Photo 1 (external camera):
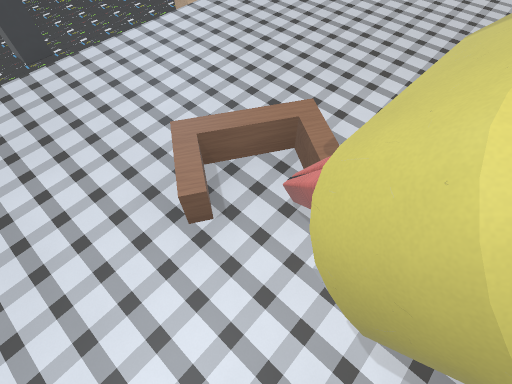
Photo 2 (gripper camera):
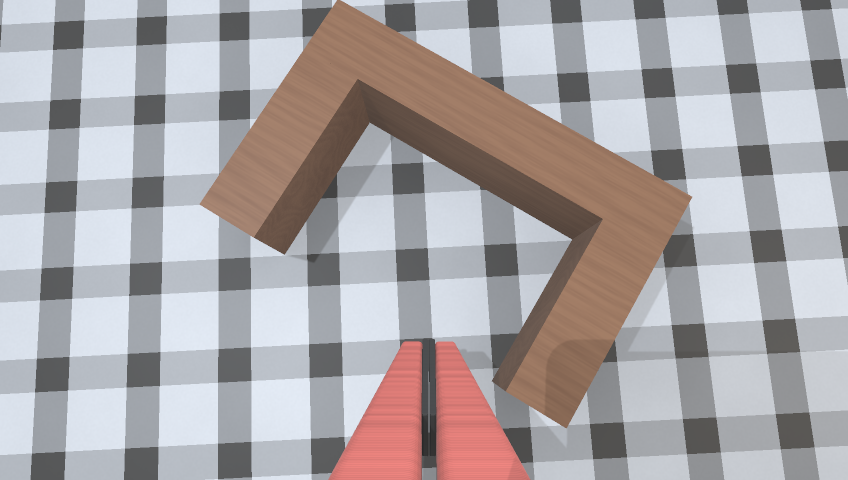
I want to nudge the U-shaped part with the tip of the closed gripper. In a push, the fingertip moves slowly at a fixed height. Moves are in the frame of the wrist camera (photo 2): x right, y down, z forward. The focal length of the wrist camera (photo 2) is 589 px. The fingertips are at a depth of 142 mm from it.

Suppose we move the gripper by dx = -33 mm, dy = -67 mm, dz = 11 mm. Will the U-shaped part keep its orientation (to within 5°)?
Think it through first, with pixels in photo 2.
The push goes from [428, 358] to [300, 92].
In photo 2, it goes mostly up.
The center of mass is at [459, 187]. Projected to the push's height, it's at [460, 181].
The push's line passes left of the center of mass.
Pushing up, left of the center of mass, turns it clockwise.
Answer: No.

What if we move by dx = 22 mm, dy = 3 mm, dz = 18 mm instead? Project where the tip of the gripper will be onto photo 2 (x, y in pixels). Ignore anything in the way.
[510, 355]

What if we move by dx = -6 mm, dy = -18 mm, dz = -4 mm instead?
[401, 285]

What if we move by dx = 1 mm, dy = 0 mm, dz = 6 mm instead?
[431, 354]
